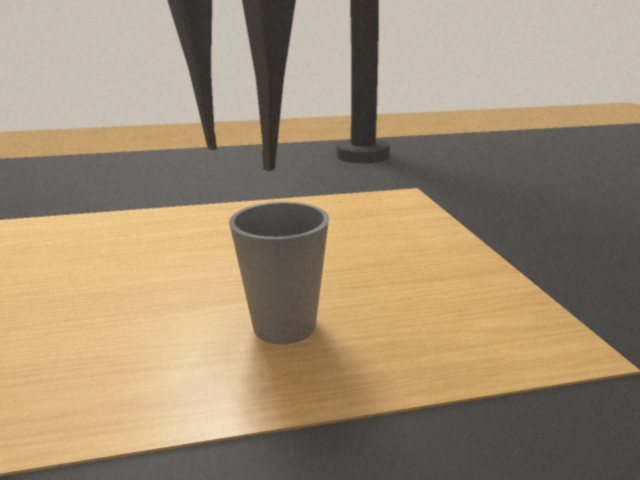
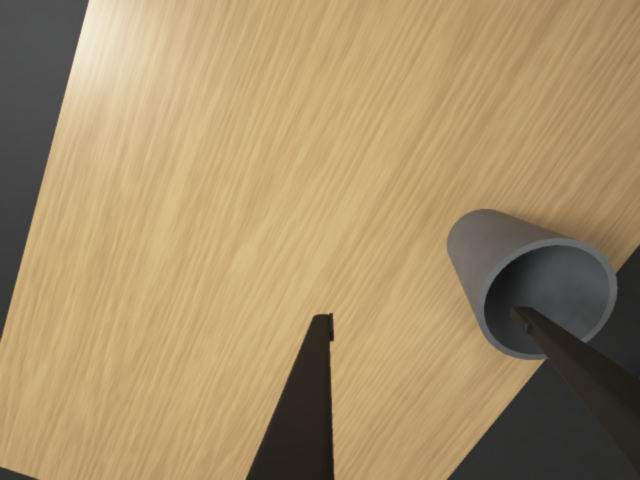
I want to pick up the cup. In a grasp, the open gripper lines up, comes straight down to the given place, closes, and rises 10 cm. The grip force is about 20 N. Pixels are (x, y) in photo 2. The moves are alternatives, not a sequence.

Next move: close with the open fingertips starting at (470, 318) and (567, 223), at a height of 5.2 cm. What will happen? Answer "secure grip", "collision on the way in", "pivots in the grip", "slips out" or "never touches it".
secure grip

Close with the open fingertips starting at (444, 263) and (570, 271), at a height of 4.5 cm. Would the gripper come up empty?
No

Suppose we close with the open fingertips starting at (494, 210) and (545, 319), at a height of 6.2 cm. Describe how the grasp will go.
A finger hits the cup on the way in.

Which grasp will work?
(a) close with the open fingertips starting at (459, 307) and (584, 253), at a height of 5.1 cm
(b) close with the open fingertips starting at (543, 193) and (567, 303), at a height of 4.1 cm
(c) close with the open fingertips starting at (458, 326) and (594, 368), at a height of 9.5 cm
(a)

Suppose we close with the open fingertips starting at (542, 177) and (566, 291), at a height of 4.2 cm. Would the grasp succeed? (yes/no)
no

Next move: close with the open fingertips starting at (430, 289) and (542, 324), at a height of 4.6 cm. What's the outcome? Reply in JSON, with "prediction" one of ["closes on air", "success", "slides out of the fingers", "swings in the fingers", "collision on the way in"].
{"prediction": "slides out of the fingers"}

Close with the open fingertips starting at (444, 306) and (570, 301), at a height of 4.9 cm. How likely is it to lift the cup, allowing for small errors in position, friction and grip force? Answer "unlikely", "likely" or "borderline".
borderline

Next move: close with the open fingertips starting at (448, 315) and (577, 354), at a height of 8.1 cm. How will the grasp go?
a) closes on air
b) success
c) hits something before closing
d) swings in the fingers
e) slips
e

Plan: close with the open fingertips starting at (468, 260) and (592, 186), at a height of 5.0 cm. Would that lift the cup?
No
